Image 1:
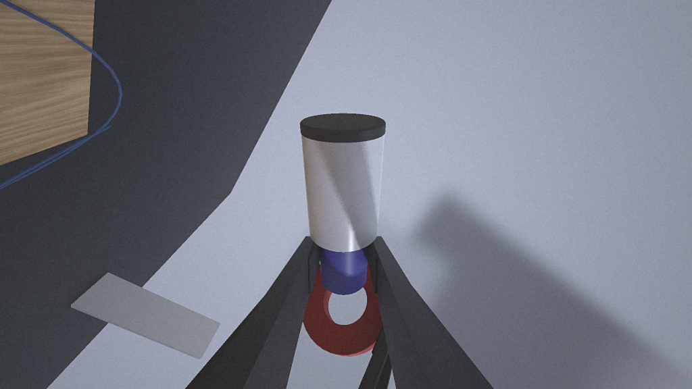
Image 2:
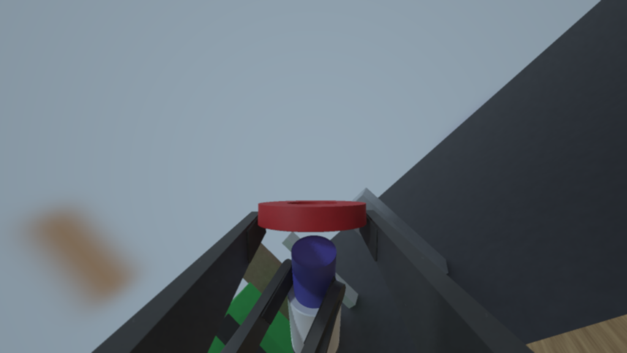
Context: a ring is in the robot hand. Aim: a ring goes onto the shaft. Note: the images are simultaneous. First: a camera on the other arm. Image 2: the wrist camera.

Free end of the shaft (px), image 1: (343, 276)
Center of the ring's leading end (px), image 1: (344, 300)
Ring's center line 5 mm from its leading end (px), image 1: (346, 302)
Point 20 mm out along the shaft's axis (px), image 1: (343, 302)
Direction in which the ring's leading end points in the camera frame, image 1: [-0.23, -0.58, -0.78]
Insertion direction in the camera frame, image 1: [0.00, -0.89, -0.46]
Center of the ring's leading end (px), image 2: (312, 222)
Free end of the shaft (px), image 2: (313, 250)
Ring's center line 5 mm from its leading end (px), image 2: (312, 212)
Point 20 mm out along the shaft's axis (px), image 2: (313, 218)
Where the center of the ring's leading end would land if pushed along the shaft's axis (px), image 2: (312, 250)
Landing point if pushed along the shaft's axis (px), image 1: (344, 276)
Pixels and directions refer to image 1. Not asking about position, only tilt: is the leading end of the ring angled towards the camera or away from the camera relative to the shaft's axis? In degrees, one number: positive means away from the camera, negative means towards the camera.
-26
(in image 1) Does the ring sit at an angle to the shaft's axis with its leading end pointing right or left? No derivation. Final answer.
Left
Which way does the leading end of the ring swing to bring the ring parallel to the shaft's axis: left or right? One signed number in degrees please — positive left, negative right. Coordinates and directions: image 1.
-14
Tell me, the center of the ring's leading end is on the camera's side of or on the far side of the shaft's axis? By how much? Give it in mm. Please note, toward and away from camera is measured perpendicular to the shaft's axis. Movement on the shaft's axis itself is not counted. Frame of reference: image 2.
Far side, 0.2 mm
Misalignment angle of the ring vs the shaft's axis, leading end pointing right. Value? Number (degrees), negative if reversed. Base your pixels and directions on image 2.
-1
